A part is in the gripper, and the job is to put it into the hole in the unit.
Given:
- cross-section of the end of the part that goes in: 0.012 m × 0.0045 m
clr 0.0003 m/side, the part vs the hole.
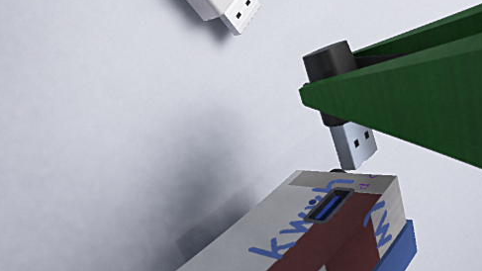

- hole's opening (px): x=329, y=204
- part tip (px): x=360, y=160
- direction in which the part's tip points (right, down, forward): [0.36, 0.93, 0.03]
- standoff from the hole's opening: 4 mm
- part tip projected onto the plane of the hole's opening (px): x=364, y=174
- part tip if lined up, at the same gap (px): x=325, y=190
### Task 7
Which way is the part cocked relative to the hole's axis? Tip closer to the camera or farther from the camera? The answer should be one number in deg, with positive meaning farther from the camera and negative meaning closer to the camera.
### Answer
-8
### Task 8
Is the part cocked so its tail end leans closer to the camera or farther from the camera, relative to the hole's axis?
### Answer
farther
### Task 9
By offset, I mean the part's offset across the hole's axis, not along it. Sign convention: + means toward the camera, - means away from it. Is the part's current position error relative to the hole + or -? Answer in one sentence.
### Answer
The error is -.
